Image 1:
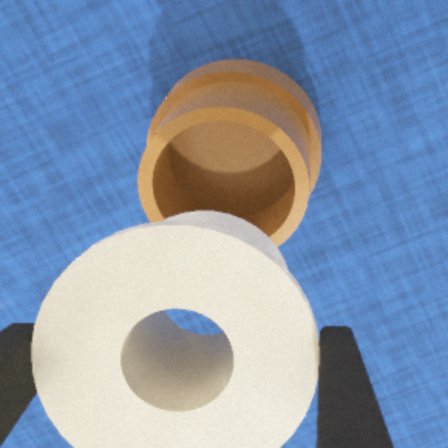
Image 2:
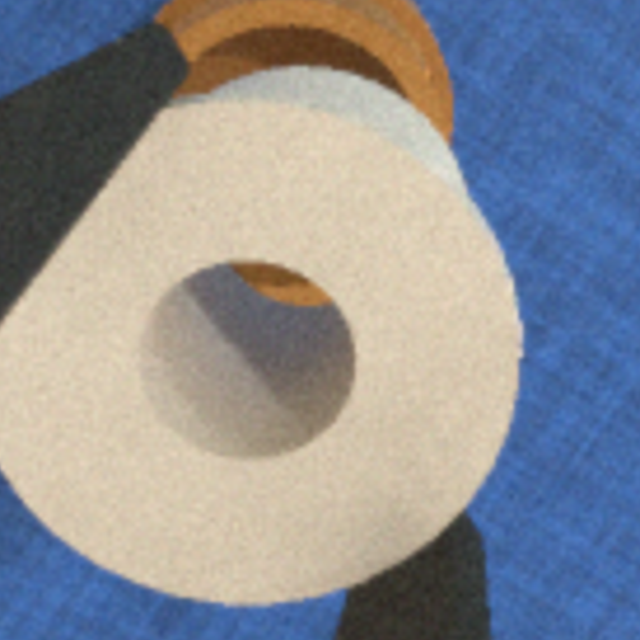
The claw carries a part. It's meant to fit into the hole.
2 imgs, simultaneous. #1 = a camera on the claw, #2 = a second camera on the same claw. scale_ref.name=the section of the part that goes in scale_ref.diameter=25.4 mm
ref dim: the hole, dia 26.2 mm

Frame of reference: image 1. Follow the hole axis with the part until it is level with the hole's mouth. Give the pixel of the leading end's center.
(231, 204)
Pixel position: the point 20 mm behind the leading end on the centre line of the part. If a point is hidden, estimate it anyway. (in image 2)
(256, 341)
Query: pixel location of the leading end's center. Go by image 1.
(206, 292)
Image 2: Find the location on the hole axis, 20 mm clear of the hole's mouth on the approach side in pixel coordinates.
(280, 215)
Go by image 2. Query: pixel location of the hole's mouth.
(286, 156)
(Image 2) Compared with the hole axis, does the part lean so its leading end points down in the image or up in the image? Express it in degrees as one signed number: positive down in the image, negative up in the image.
-5
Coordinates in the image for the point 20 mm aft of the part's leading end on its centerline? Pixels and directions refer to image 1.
(181, 350)
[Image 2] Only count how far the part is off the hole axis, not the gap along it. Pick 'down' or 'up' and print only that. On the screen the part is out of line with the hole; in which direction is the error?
up
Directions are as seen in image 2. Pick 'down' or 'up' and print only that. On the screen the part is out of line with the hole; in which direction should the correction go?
down
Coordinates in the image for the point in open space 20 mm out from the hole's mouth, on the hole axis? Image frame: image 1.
(208, 236)
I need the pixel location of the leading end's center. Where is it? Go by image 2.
(306, 224)
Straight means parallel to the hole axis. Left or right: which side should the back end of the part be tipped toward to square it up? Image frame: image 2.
Right
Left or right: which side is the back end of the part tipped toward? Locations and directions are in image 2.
Left
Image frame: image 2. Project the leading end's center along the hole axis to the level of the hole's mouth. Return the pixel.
(310, 128)
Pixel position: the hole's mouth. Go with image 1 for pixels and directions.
(224, 187)
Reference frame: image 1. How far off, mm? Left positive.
-2.2 mm
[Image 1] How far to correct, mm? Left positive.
2.2 mm
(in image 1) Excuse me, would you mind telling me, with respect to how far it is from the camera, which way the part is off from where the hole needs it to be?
Too far from the camera
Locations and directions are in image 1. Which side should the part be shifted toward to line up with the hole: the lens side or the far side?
the lens side
